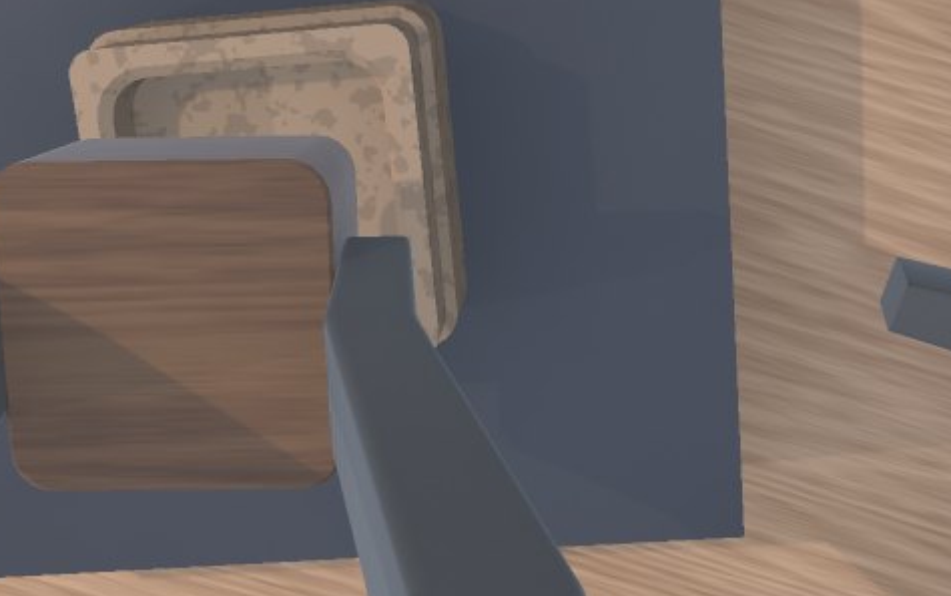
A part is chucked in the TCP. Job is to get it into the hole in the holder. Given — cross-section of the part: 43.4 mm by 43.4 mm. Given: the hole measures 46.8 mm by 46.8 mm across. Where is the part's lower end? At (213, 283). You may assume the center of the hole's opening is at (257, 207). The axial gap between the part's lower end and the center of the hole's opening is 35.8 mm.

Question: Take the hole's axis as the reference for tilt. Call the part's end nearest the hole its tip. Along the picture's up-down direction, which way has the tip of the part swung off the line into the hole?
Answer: Downward
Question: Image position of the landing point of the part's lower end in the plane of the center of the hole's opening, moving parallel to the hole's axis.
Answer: (266, 231)
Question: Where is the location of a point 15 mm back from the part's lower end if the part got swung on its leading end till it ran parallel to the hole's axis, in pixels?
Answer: (186, 311)
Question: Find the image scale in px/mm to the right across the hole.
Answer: 5.8
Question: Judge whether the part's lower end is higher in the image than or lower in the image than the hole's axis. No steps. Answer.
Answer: lower
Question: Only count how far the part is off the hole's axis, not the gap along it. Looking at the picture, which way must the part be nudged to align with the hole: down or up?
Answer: Up
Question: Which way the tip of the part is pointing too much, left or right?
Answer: It points too much to the left.
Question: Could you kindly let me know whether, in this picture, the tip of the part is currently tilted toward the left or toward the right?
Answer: The tip is tilted toward the left.
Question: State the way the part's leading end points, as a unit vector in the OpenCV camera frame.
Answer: [0.02, -0.23, 0.97]
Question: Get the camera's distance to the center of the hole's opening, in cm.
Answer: 24.5 cm
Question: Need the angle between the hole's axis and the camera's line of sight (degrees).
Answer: 17
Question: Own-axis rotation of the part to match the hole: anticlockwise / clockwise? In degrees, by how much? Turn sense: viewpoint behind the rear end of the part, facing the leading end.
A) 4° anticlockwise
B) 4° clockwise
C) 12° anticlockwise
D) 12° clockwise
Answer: A
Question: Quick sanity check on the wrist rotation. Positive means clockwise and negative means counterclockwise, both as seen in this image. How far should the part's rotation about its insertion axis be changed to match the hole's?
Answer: -4°
